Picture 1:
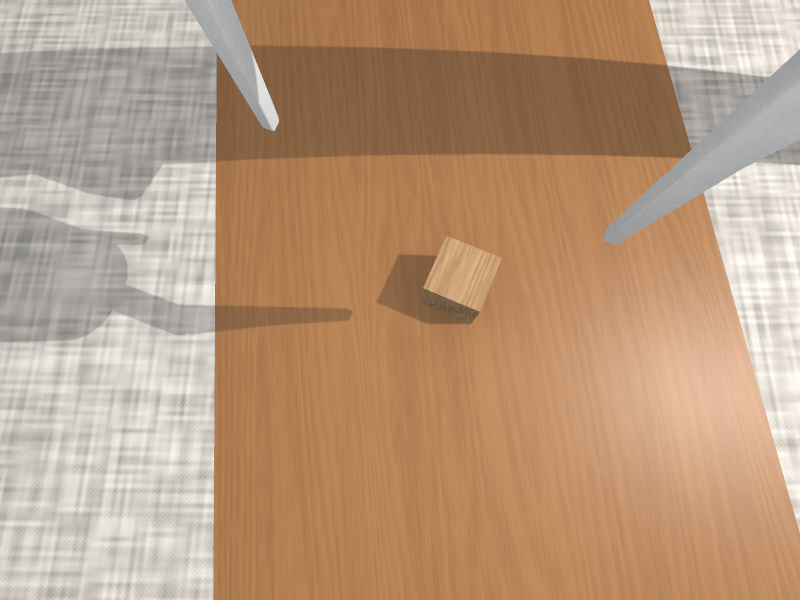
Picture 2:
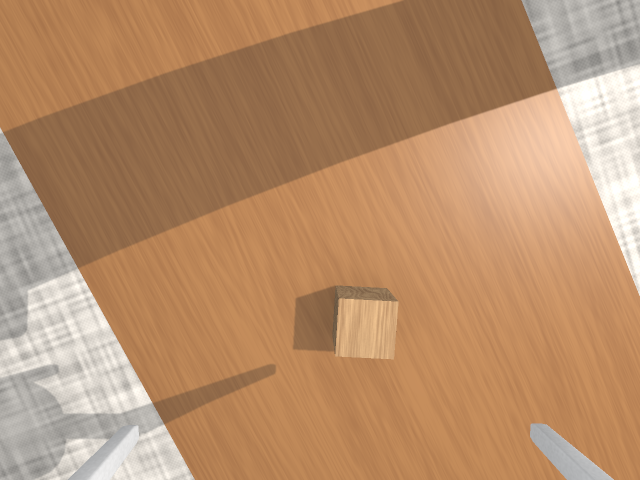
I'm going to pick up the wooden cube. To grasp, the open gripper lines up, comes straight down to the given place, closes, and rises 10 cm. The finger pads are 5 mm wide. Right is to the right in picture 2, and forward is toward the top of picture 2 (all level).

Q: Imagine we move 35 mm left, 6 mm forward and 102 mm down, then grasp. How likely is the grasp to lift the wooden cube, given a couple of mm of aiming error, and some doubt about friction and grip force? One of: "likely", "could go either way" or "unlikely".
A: unlikely
